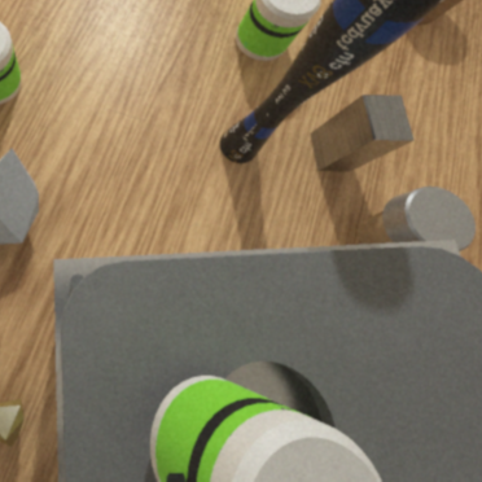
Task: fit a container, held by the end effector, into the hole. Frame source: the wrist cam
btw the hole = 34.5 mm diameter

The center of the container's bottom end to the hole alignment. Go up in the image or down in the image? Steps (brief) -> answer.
Leading end at [206, 441], hole at [273, 430]
Gap along the axis ≈ 3.7 mm
Pushed straight in, it lands at [201, 437]
Its miss has a component of 6.6 px down in the image
Scale that way ≈ 4.28 px/mm
Offset = 6.6 / 4.28 = 1.5 mm
So: Up
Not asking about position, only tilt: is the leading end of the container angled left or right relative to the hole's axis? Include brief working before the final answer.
Leading end at [206, 441]
10 mm back along its center line: [226, 458]
If it were straight, that would be at [218, 456]
The difference has a component of 7.4 px right
At about 4.19 px/mm, that's 7.4 / 4.19 = 1.8 mm
Its rear end leans asin(1.8 / 10) = 10° that way, so its leading end points left
So: Left
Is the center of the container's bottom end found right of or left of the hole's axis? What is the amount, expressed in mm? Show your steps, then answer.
Leading end at [206, 441], hole at [273, 430]
Gap along the axis ≈ 3.7 mm
Pushed straight in, it lands at [201, 437]
Its miss has a component of 72.0 px left
Scale that way ≈ 3.66 px/mm
Offset = 72.0 / 3.66 = 19.7 mm
So: Left, 19.7 mm
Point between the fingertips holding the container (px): [265, 478]
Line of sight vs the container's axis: 31°
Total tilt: 10°
